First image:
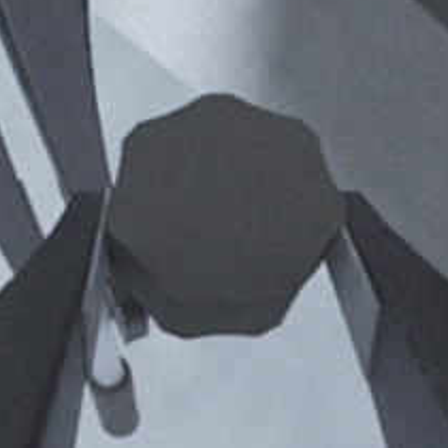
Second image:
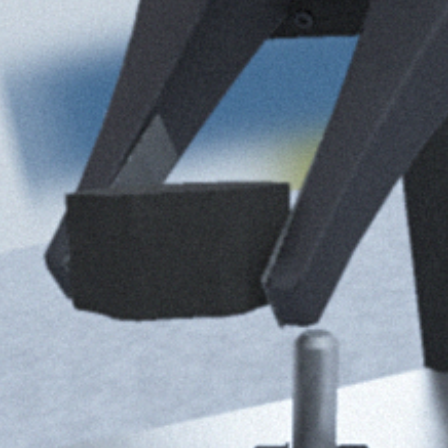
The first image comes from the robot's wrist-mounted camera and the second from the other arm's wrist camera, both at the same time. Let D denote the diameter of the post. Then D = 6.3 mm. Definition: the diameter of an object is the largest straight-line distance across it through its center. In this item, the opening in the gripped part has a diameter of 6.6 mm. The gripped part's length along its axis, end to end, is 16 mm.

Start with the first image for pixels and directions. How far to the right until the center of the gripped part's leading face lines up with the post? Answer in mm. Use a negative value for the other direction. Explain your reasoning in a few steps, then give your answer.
Leading end at (214, 242), post at (79, 253)
Gap along the axis ≈ 2.9 mm
Pushed straight on, it lands at (213, 251)
Its miss has a component of 134.7 px to the right
Scale that way ≈ 6.7 px/mm
Offset = 134.7 / 6.7 = 20.1 mm
So: -20.1

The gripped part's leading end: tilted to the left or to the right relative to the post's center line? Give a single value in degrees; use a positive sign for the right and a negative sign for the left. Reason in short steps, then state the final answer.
Leading end at (214, 242)
10 mm back along its center line: (221, 213)
If it were straight, that would be at (217, 210)
The difference has a component of 3.7 px to the right
At about 7.33 px/mm, that's 3.7 / 7.33 = 0.5 mm
Its tail end leans asin(0.5 / 10) = 3° that way, so its leading end points to the left
So: -3

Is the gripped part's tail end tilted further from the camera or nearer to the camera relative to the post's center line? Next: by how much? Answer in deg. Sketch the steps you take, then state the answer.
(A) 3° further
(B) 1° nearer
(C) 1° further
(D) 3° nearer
Leading end at (214, 242)
10 mm back along its center line: (221, 213)
If it were straight, that would be at (217, 210)
The difference has a component of 3.2 px nearer to the camera
At about 6.5 px/mm, that's 3.2 / 6.5 = 0.5 mm
Its tail end leans asin(0.5 / 10) = 3° that way, so its leading end points further from the camera
So: D

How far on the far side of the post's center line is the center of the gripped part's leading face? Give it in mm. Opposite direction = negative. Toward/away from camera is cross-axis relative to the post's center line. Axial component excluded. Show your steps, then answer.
The first image: leading end at (214, 242), post at (79, 253)
The second image: leading end at (182, 298), post at (316, 333)
Let g be the gap along the axis, d the offset away from the first image's camera, and s the offset to the right in the first image
s ≈ 20.1 mm
In the first image it looks -3.1 mm out along the axis: 0.43 g + 0.89 d - 0.17 s = -3.1
In the second image it looks 4.7 mm out along the axis: 0.96 g - 0.28 d + 0.08 s = 4.7
Solving: g = 2.9 mm, d = -1.1 mm
So: -1.1
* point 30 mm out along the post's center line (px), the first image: (54, 148)
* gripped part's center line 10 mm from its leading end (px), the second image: (179, 229)
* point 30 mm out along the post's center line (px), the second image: (317, 107)
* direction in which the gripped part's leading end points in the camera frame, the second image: [0.04, 0.99, 0.16]
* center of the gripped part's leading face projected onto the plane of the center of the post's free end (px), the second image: (183, 318)
